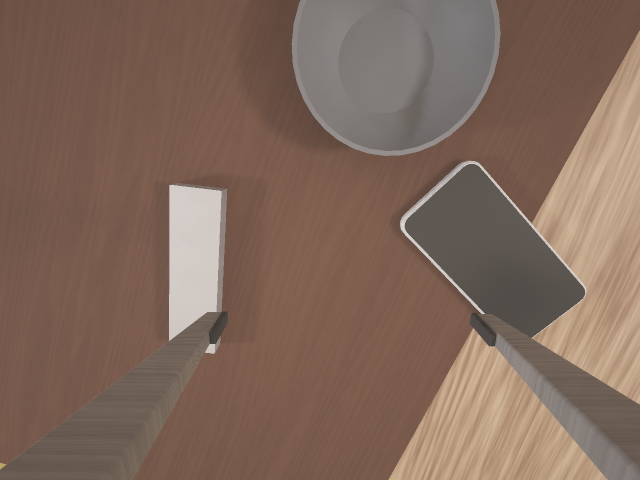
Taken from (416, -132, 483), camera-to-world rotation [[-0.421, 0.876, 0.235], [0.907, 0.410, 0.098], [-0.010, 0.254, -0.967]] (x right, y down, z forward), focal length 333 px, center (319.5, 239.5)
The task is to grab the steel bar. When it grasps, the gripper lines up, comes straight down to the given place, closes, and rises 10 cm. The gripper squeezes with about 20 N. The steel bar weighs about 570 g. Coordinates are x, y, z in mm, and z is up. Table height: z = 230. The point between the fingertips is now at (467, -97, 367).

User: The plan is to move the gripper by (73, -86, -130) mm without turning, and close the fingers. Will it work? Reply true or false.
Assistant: true

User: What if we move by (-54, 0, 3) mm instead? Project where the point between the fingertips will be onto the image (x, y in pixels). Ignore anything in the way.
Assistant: (419, 189)

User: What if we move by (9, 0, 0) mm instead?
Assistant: (337, 337)

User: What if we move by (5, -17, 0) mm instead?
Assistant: (302, 310)

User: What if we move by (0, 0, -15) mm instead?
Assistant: (346, 300)
